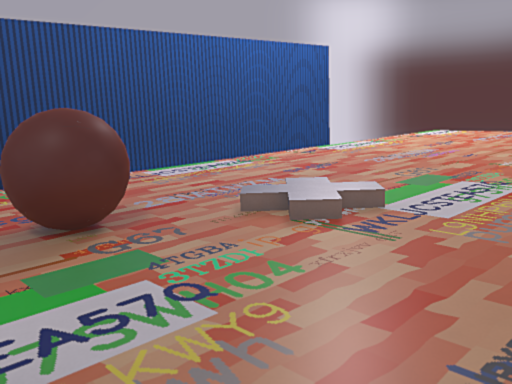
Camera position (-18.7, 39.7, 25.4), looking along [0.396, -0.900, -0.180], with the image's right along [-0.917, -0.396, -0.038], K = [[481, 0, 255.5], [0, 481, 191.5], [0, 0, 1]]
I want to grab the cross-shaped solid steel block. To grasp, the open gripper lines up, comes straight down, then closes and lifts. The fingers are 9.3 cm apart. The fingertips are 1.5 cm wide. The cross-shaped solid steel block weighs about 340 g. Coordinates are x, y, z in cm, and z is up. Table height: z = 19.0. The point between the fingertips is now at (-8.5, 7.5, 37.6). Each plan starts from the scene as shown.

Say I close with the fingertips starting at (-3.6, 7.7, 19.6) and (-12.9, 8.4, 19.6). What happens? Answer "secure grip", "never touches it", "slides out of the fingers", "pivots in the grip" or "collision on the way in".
collision on the way in

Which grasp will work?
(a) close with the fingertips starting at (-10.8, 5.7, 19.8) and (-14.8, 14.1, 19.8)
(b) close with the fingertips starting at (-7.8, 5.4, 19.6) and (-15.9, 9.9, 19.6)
(a)
